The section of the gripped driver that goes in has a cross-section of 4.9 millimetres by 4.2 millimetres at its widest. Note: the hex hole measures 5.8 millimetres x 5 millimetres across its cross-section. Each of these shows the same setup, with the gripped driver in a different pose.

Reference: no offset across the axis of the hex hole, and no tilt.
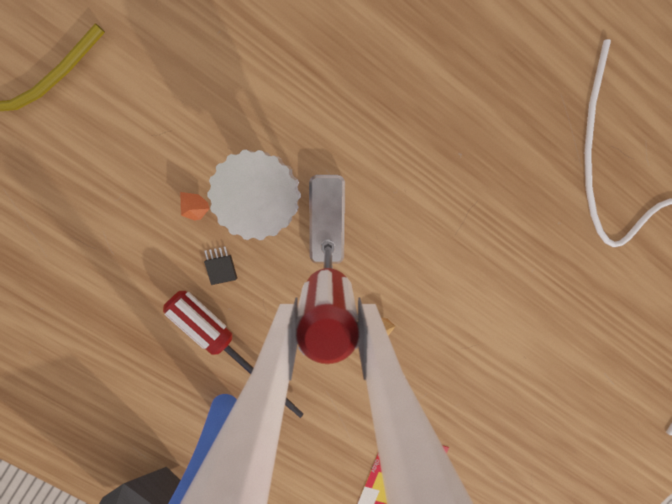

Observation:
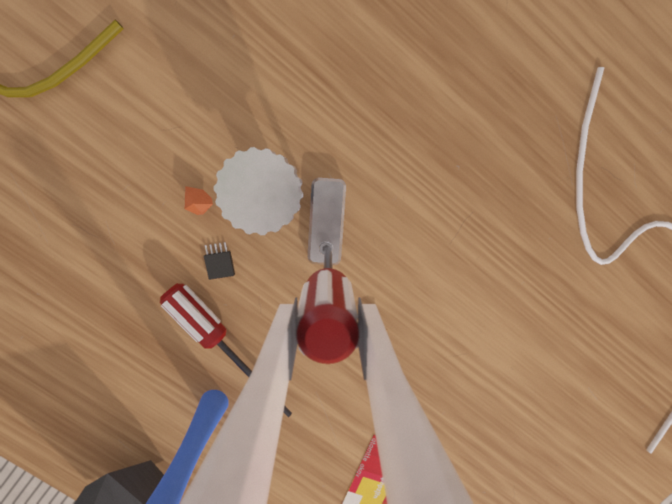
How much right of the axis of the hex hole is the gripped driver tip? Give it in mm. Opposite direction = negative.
1.3
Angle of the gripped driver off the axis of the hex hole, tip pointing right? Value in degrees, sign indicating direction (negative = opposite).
0
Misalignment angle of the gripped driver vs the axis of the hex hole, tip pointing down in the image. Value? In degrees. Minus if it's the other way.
-2

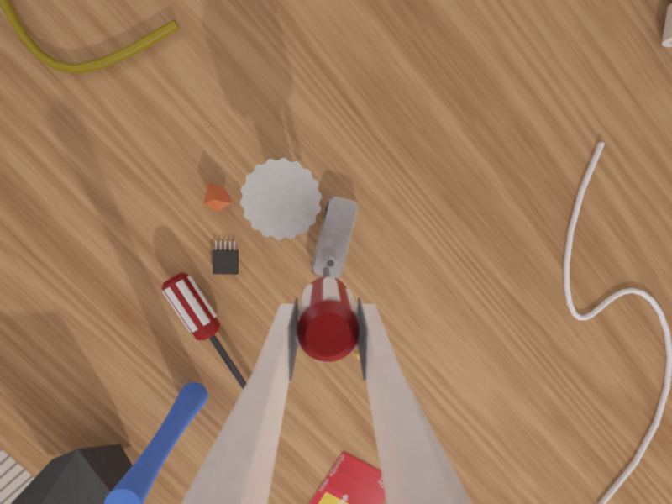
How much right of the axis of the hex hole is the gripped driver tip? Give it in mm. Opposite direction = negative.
-3.7
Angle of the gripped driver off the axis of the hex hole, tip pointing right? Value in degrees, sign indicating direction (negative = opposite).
0
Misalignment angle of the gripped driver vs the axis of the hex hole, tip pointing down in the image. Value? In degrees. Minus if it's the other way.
2

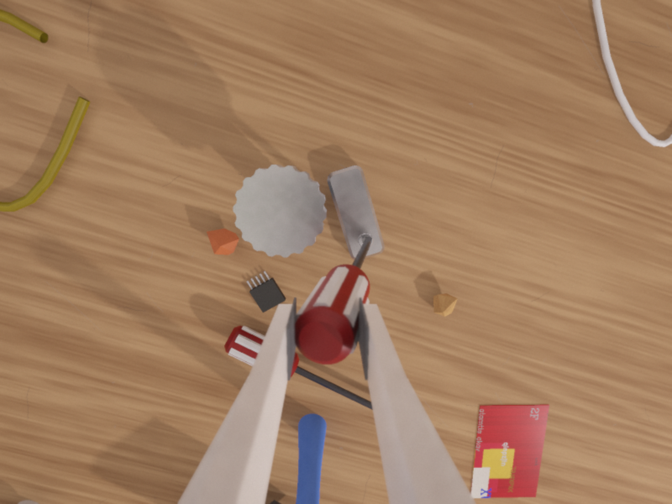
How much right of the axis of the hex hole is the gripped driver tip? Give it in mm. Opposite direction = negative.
1.8
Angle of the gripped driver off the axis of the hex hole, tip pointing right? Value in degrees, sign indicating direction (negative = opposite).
13
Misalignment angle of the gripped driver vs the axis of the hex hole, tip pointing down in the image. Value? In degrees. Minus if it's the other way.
-4

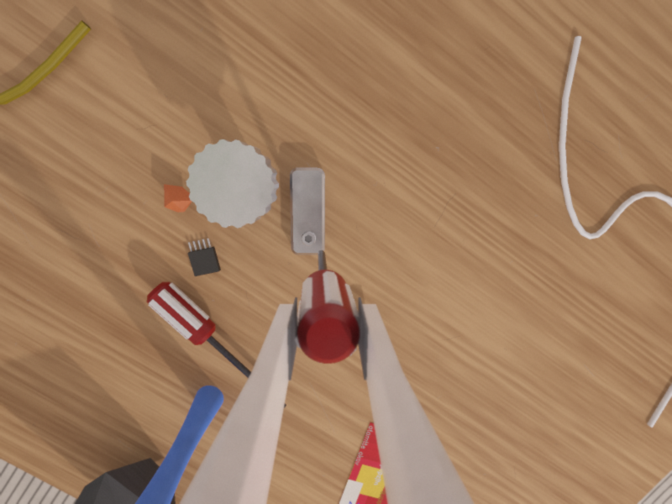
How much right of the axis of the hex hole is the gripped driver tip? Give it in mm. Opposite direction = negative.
9.0
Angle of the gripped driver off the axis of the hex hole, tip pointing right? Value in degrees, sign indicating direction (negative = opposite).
-2
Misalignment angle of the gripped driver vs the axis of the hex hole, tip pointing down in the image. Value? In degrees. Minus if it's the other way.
0

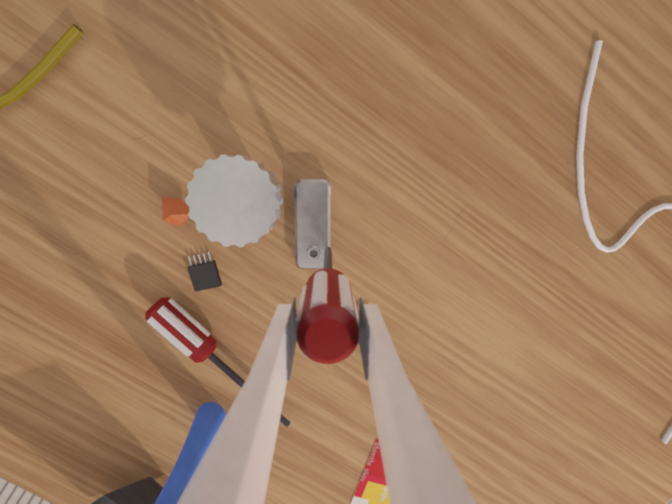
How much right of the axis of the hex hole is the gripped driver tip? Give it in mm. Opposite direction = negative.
9.5
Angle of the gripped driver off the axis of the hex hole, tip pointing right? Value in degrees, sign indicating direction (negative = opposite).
0
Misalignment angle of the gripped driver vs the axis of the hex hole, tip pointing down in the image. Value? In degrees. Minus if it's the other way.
0

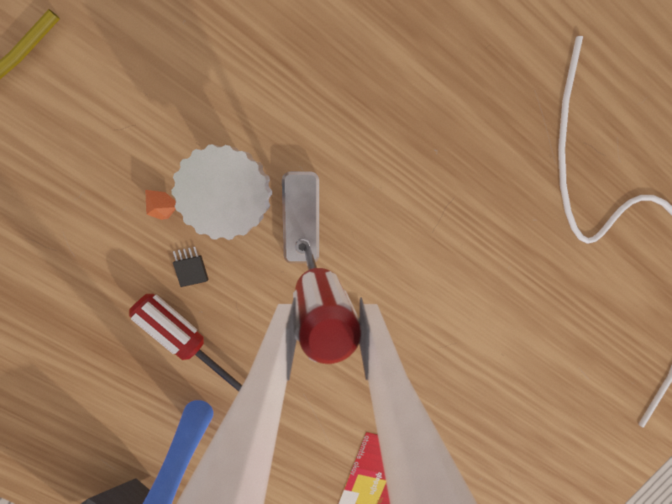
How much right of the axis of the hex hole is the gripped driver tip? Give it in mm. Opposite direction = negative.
3.2
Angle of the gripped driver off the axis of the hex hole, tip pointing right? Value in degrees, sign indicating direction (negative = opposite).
-4
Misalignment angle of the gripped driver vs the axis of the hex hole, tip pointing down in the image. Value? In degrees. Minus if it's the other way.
0

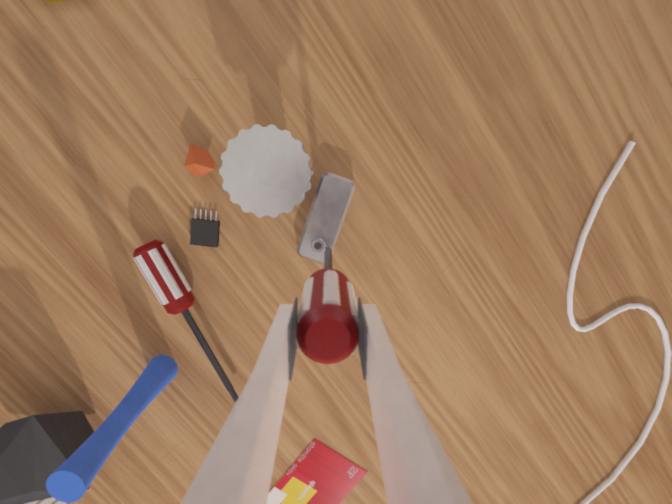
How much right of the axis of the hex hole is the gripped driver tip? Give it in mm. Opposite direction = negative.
6.8
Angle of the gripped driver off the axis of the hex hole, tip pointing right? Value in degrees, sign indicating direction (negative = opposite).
0
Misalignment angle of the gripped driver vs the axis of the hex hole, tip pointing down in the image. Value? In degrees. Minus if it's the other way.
0
